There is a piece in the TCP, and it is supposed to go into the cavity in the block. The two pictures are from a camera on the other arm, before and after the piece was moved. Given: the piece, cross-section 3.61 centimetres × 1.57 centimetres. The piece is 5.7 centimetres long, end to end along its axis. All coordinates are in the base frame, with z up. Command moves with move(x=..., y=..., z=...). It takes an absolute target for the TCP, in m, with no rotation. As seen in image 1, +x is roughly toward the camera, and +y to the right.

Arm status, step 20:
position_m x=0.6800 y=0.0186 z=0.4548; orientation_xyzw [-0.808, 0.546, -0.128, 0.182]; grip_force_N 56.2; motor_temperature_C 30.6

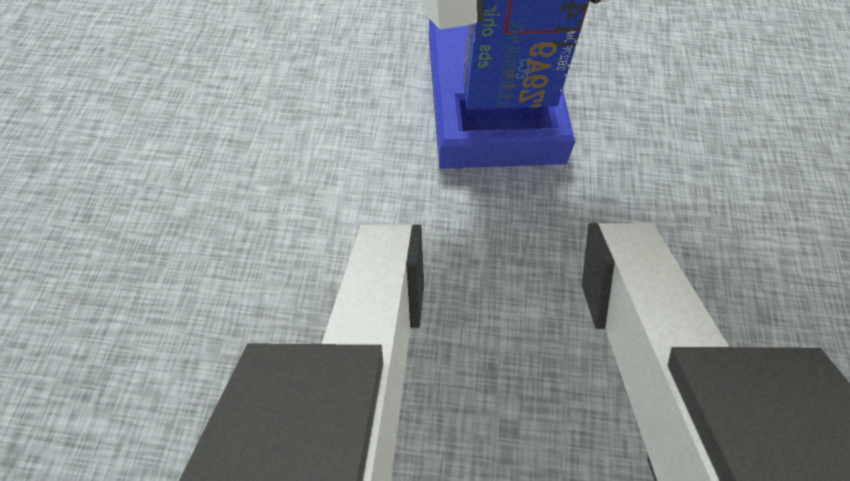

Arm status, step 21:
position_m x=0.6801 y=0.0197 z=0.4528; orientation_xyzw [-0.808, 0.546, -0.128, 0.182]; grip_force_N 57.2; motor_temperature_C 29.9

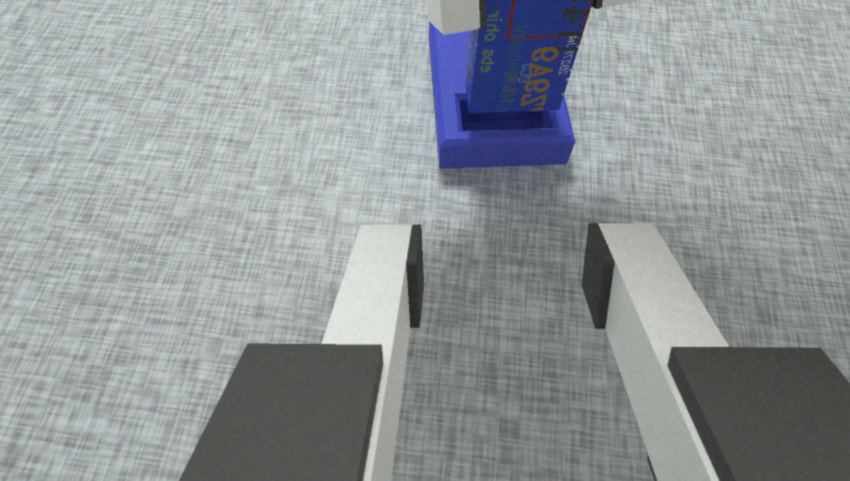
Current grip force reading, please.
57.2 N
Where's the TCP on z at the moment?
0.4528
